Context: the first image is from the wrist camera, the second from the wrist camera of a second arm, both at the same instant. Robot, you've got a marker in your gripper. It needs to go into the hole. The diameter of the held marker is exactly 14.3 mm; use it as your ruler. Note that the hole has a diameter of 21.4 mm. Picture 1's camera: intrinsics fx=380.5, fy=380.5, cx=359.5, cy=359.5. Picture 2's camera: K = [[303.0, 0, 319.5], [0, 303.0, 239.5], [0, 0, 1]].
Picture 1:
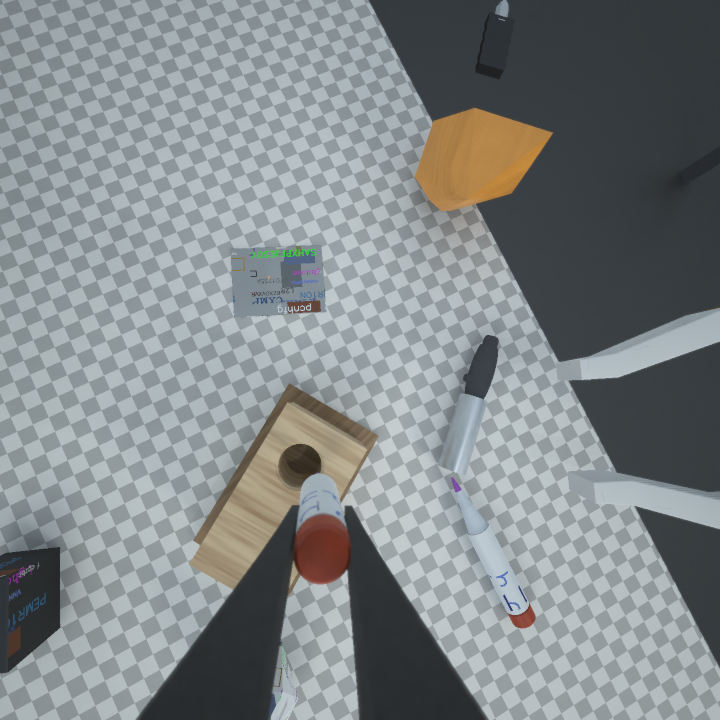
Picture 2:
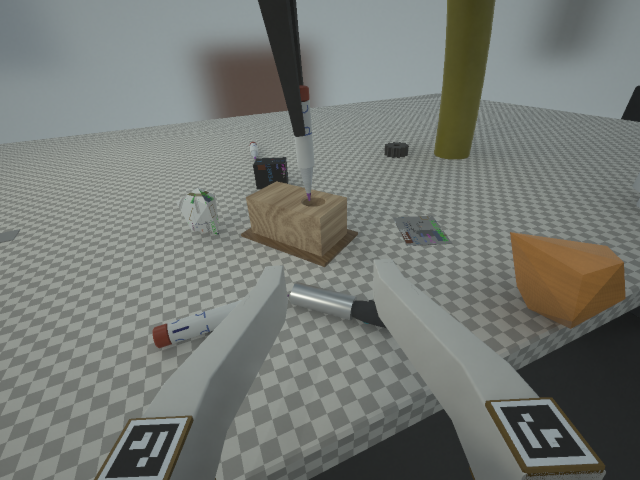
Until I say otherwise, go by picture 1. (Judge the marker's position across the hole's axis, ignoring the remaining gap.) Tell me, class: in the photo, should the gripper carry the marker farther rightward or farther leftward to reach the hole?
It should carry it farther leftward.
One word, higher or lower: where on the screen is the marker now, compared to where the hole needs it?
lower
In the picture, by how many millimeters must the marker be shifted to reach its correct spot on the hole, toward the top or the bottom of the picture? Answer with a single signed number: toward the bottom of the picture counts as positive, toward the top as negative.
-3 mm
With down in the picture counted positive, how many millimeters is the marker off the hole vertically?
3 mm
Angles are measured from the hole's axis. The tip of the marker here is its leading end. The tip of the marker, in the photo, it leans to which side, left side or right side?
left
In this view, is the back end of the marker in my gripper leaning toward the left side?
No
